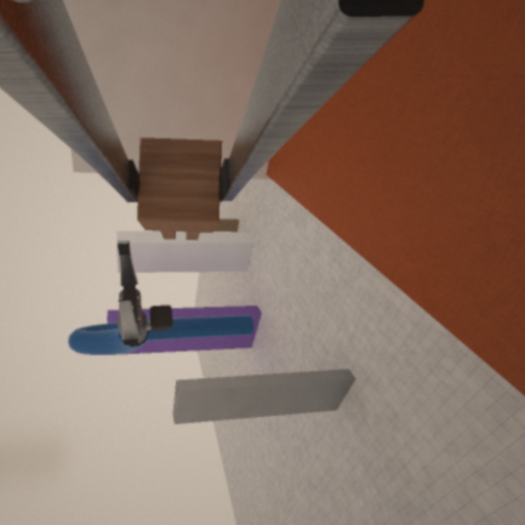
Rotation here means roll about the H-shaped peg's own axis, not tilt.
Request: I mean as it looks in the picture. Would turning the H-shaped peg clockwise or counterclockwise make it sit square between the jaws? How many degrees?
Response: 3° counterclockwise
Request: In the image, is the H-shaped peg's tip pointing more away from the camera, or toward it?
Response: Away
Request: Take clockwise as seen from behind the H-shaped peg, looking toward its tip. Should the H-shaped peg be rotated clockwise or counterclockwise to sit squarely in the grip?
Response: Counterclockwise
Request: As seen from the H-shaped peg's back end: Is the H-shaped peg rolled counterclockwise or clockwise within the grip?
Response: Clockwise
